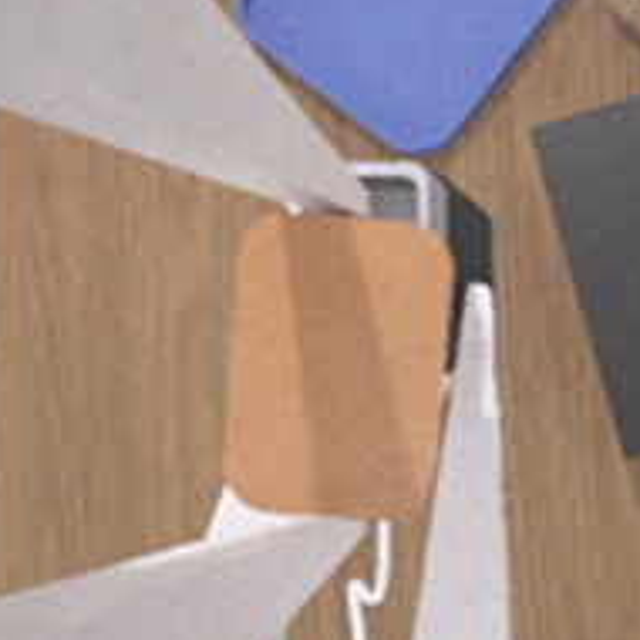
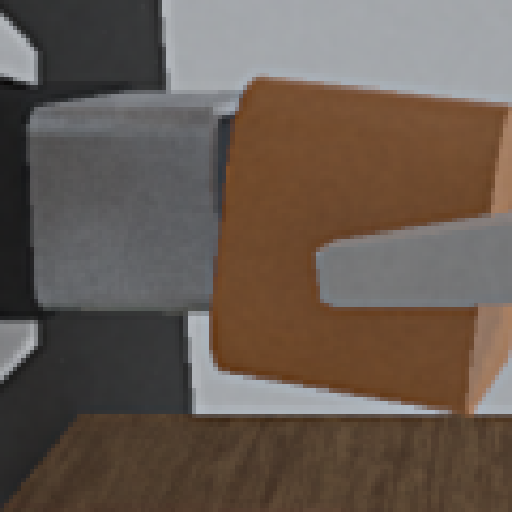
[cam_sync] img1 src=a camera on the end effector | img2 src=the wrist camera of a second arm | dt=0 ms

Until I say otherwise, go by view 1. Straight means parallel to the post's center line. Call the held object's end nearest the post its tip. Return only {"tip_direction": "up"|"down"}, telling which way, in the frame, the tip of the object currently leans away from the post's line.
{"tip_direction": "up"}

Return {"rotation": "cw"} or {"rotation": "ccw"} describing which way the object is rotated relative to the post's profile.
{"rotation": "cw"}

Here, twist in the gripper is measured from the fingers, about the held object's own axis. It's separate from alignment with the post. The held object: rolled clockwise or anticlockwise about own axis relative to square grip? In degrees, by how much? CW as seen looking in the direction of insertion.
clockwise, 4°

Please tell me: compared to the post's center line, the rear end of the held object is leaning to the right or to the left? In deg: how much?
right, 7°

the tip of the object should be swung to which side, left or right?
right

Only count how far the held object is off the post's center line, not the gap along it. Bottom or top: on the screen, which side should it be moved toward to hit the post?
top

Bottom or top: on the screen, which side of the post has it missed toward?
bottom

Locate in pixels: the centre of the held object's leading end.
(356, 354)

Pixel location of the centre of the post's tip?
(361, 270)

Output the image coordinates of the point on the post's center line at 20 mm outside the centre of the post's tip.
(328, 263)

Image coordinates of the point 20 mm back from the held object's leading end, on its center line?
(339, 366)

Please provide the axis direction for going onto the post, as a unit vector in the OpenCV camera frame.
[0.04, -0.02, 1.00]

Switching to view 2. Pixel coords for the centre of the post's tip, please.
(253, 192)

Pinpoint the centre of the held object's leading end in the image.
(281, 216)

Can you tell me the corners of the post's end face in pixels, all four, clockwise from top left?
(207, 107), (285, 88), (289, 259), (214, 320)

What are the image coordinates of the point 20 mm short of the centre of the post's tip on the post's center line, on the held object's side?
(431, 193)

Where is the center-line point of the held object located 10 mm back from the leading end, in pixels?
(376, 230)

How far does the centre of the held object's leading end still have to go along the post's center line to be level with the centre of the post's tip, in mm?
6.3 mm

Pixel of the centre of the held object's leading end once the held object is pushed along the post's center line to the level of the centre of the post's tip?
(221, 215)

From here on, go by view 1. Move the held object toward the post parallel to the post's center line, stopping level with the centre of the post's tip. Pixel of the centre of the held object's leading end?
(366, 352)

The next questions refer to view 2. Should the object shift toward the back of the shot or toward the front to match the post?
Toward the back

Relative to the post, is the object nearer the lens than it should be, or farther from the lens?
Nearer

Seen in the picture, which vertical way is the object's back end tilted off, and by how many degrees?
Down, 7°

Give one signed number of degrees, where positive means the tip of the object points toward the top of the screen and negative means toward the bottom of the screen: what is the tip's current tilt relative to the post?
7
